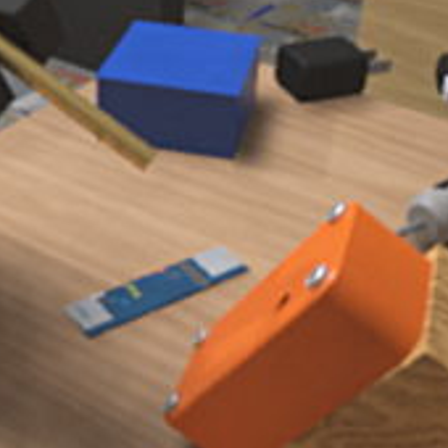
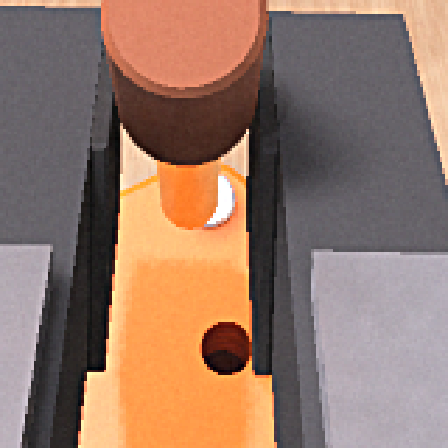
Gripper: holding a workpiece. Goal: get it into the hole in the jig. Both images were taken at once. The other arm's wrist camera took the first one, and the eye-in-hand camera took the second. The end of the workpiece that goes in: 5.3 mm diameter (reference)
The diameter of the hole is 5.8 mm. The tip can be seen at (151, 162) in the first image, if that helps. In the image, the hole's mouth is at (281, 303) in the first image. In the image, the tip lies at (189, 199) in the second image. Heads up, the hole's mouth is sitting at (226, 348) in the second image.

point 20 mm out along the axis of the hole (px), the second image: (231, 319)
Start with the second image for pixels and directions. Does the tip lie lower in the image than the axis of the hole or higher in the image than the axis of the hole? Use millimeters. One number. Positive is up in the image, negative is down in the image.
6.8
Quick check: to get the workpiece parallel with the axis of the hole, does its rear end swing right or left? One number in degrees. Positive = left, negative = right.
-1
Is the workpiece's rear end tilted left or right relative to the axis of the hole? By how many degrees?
1° left
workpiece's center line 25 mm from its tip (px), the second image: (188, 152)
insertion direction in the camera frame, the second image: [-0.02, 0.44, 0.90]
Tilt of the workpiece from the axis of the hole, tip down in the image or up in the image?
up
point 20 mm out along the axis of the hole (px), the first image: (214, 251)
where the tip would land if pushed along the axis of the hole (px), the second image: (186, 284)
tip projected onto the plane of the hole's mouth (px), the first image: (304, 281)
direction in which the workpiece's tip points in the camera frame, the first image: [0.80, 0.59, 0.06]
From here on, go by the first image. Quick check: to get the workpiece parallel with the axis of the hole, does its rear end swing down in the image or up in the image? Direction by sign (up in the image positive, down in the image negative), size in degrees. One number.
1
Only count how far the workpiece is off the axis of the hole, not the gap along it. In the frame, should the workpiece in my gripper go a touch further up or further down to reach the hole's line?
down
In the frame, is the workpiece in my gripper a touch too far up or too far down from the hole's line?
up
